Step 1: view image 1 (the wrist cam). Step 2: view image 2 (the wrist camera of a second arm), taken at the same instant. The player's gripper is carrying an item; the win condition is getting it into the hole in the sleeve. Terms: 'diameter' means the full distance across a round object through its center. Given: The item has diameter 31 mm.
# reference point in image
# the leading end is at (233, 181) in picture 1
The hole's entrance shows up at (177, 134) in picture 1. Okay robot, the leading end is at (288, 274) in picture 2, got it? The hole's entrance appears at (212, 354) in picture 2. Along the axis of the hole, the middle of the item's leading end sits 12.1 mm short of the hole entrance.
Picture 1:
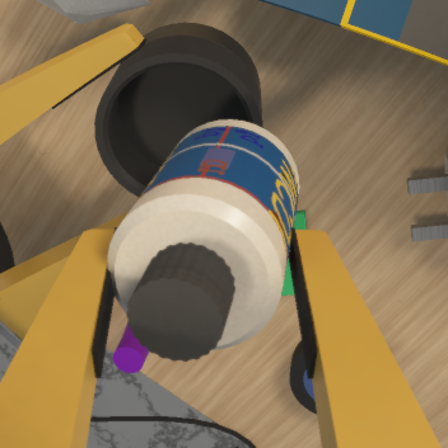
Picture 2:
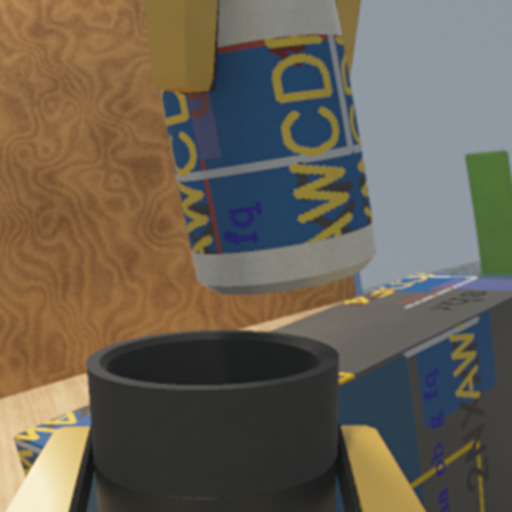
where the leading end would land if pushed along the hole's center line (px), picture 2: (289, 343)
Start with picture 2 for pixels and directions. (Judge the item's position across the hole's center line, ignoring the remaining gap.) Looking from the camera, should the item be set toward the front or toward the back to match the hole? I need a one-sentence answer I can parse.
It should be set toward the front.
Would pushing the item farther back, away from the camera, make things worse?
Yes
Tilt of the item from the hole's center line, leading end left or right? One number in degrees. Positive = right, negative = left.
+9.0
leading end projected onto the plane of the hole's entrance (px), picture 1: (234, 158)
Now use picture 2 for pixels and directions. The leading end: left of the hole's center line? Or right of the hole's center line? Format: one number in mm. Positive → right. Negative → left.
+13.0
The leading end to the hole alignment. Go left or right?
left
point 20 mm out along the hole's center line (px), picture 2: (209, 233)
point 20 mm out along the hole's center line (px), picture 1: (169, 170)
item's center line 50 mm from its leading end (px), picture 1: (187, 289)
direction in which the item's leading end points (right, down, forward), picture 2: [0.19, 0.91, 0.36]
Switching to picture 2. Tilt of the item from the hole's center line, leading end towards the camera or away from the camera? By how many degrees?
away, 3.3°
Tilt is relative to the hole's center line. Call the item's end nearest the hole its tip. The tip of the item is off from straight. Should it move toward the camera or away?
toward
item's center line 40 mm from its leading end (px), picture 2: (246, 42)
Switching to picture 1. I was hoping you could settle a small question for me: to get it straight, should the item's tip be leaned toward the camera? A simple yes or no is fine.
Yes
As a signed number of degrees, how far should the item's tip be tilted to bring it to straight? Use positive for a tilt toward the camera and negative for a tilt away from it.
+4.7°
